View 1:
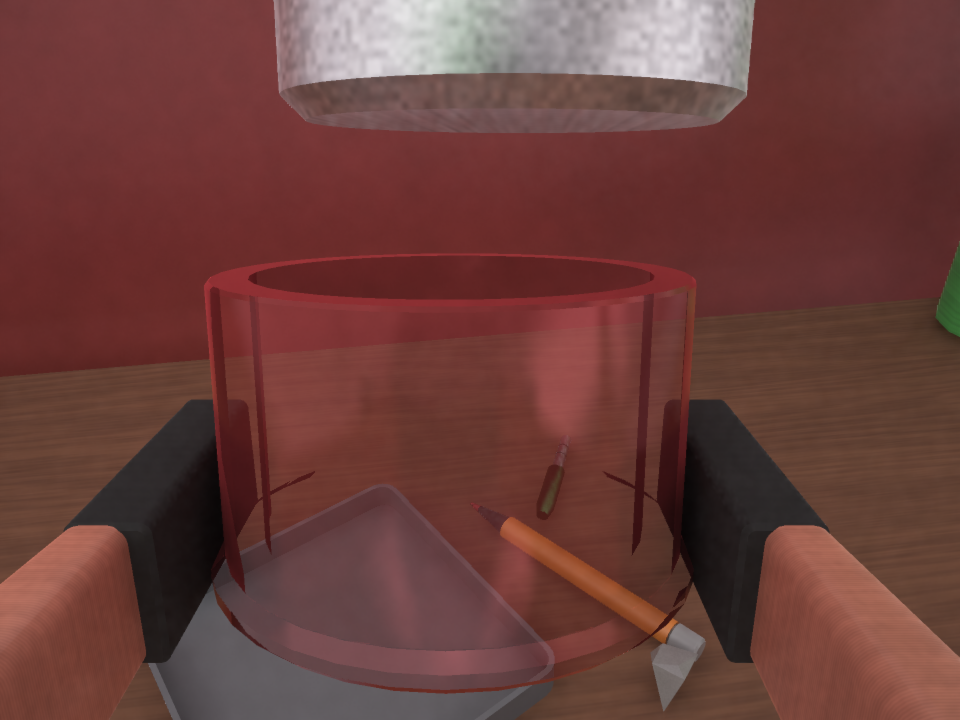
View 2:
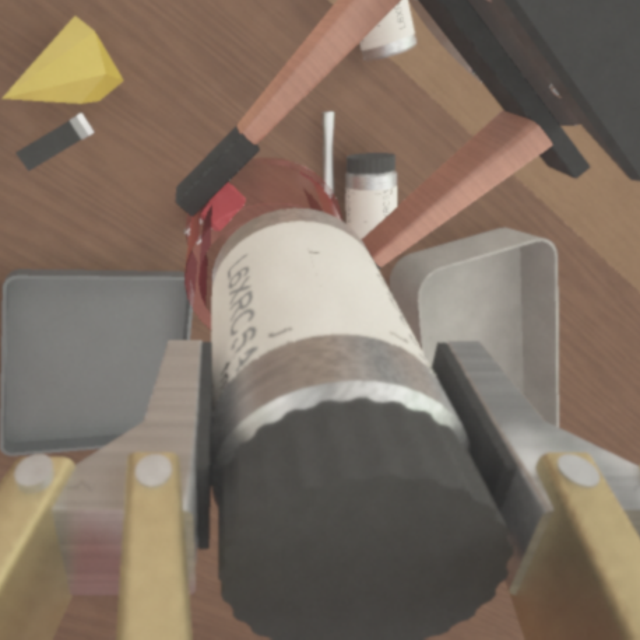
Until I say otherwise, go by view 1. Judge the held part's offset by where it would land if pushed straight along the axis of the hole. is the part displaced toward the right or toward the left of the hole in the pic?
toward the right
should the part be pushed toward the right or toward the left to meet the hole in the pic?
toward the left
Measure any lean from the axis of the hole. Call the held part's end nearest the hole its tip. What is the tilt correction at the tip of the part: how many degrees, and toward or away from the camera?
1.5° toward the camera
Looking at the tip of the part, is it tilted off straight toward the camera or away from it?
Away
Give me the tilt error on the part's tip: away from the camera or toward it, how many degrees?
Away from the camera, 1.5°
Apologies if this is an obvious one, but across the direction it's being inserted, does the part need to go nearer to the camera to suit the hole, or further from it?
further
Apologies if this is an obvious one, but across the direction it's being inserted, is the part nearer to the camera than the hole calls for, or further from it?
nearer
